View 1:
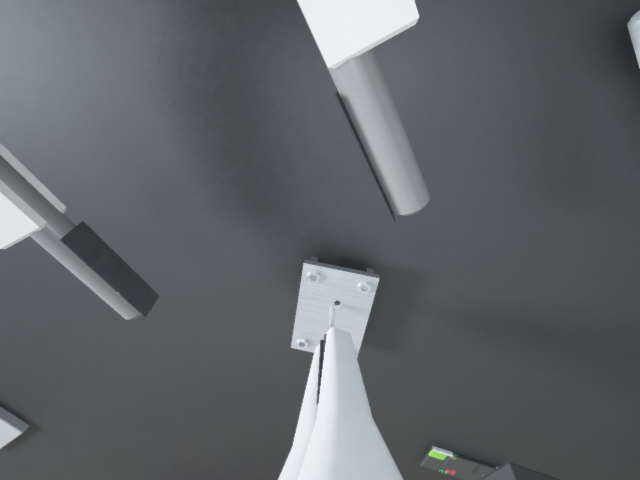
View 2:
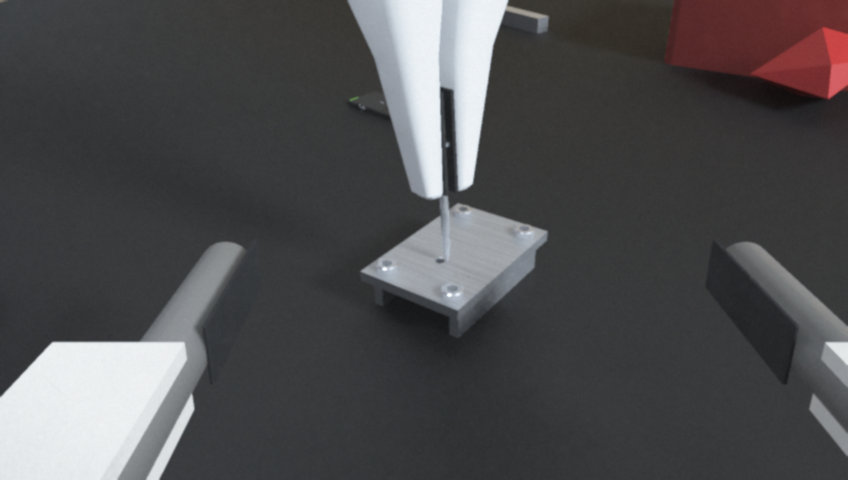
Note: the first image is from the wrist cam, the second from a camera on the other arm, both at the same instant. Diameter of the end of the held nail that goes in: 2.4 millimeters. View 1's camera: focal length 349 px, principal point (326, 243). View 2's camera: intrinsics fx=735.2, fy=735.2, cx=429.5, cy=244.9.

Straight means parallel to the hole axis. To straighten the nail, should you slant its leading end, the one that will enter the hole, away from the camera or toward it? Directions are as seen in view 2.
away

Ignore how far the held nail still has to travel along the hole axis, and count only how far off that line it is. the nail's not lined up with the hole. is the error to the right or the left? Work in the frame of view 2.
to the right
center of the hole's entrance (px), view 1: (337, 303)
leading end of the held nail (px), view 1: (332, 304)
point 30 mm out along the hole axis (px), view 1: (330, 350)
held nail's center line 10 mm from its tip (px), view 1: (332, 319)
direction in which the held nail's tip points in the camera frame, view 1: [0.03, -0.53, 0.85]
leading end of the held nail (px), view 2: (447, 261)
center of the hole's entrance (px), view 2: (439, 260)
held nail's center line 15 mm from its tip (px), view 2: (444, 214)
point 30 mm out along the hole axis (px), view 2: (439, 168)
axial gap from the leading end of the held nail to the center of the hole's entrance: 0.2 mm
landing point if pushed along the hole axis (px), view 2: (447, 261)
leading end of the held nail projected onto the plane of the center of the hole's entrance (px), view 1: (332, 303)

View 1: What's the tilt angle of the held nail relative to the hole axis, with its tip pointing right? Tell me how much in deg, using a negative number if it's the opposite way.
-6

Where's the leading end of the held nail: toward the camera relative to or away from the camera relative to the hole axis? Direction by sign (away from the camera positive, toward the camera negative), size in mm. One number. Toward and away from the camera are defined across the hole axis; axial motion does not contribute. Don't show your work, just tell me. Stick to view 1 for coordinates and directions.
0.6

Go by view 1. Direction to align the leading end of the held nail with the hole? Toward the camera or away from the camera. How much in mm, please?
toward, 0.6 mm
